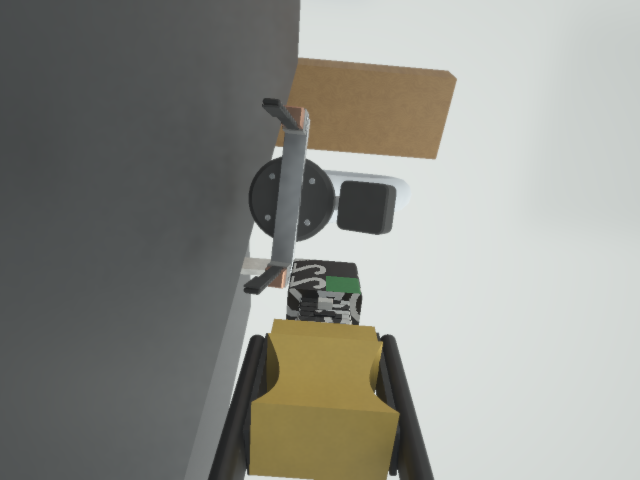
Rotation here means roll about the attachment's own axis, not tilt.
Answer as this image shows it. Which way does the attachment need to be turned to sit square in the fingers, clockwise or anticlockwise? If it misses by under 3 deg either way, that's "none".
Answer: anticlockwise
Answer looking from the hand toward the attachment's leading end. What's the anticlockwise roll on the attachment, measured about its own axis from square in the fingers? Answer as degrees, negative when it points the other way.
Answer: -5
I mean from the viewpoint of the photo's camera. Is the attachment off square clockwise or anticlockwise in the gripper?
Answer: clockwise
